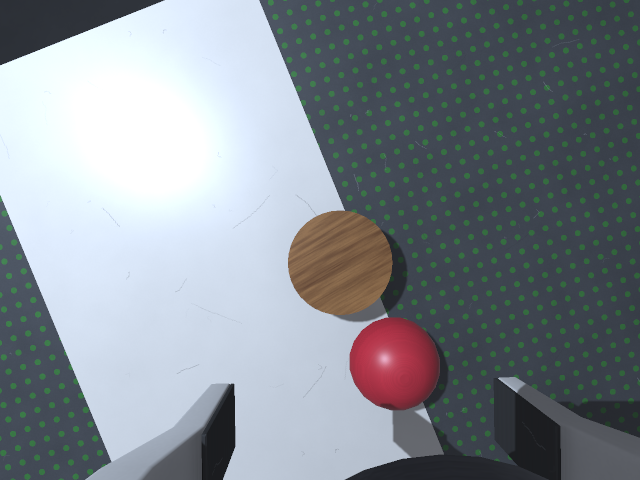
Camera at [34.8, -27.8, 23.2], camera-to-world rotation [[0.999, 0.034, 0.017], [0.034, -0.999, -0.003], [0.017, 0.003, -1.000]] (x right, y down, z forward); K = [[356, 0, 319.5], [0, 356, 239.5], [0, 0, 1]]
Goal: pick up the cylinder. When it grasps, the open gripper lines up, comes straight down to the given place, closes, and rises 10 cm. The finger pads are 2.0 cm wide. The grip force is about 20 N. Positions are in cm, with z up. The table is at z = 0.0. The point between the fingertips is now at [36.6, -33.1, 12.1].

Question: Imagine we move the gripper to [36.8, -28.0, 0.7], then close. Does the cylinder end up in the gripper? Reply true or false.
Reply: true

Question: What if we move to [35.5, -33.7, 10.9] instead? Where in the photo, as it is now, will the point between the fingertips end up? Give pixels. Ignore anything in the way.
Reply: [327, 411]
